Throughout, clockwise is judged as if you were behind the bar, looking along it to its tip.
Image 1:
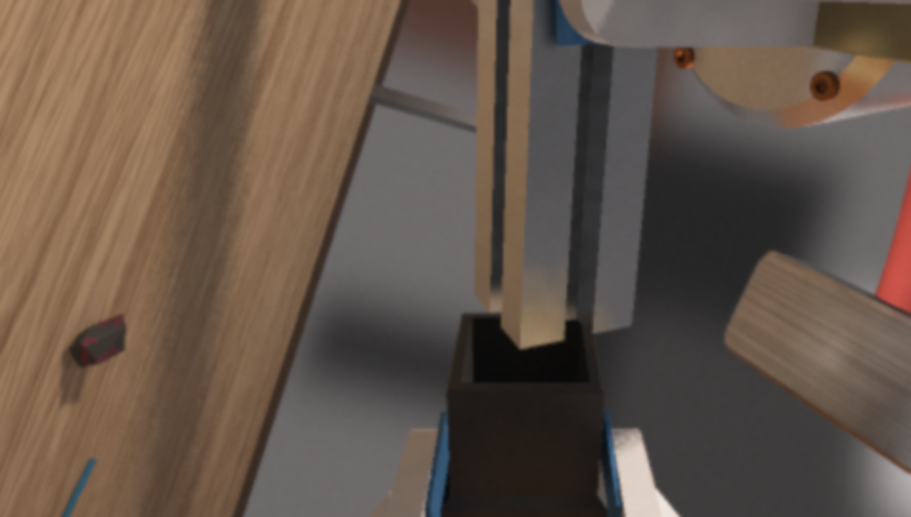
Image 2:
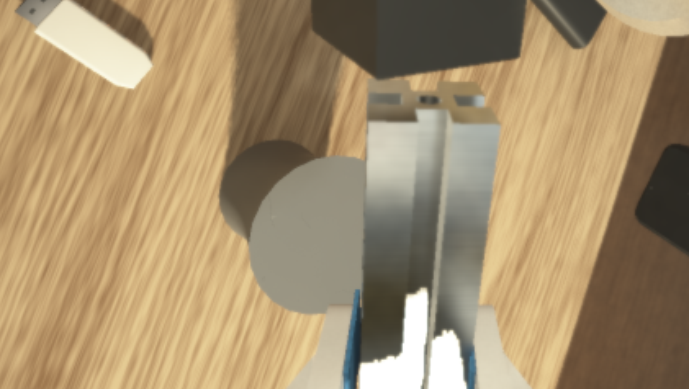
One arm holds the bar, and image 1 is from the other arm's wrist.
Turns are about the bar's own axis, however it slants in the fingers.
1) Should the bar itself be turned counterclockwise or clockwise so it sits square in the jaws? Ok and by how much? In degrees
5° counterclockwise

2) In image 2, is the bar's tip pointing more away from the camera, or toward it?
toward
